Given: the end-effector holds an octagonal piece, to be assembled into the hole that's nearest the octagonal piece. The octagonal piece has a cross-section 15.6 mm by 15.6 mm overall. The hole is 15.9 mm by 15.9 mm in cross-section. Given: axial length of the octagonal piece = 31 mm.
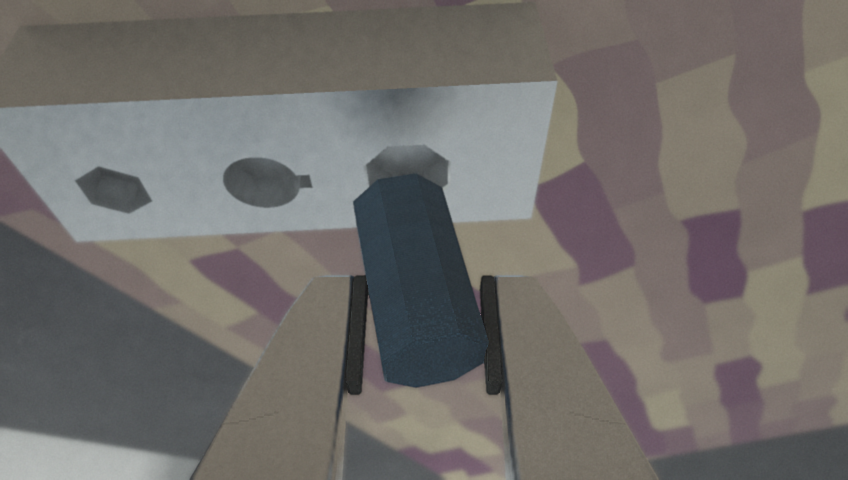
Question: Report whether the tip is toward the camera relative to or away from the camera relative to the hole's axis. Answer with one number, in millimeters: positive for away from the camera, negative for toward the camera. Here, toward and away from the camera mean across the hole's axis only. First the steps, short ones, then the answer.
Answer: Tip at [398, 204], hole at [408, 176]
Gap along the axis ≈ 12.8 mm
Pushed straight in, it lands at [396, 152]
Its miss has a component of 24.2 px toward the camera
Scale that way ≈ 3.63 px/mm
Offset = 24.2 / 3.63 = 6.7 mm
Answer: -6.7

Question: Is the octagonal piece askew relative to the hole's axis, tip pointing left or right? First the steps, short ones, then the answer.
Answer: Tip at [398, 204]
30 mm back along its center line: [434, 358]
If it were straight, that would be at [402, 361]
The difference has a component of 31.9 px right
At about 6.82 px/mm, that's 31.9 / 6.82 = 4.7 mm
Its back end leans asin(4.7 / 30) = 9° that way, so its tip points left
Answer: Left

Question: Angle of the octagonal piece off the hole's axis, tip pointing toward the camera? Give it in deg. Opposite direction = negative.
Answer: 0
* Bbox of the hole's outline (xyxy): [366, 146, 448, 203]
